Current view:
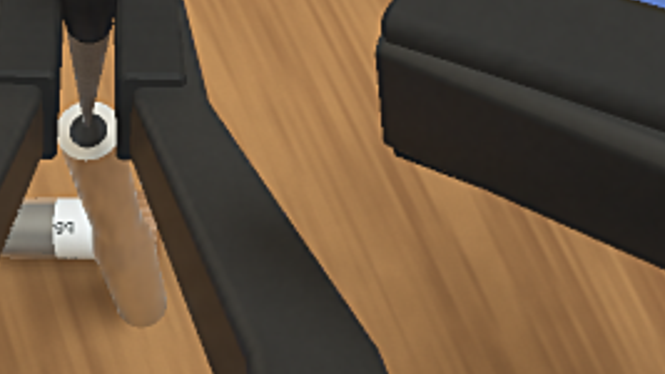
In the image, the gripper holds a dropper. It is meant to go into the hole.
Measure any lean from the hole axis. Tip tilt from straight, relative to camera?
10° away from the camera.
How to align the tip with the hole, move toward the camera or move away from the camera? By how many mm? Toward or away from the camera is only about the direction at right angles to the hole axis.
toward, 0.6 mm
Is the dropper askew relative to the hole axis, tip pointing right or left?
left
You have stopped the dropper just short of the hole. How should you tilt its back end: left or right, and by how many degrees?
Left, 5°
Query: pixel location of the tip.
[86, 123]
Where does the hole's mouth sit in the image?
[88, 130]
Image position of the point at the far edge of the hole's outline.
[83, 113]
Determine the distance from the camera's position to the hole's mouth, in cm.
17.4 cm
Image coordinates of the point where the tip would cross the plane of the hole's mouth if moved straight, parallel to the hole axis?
[88, 127]
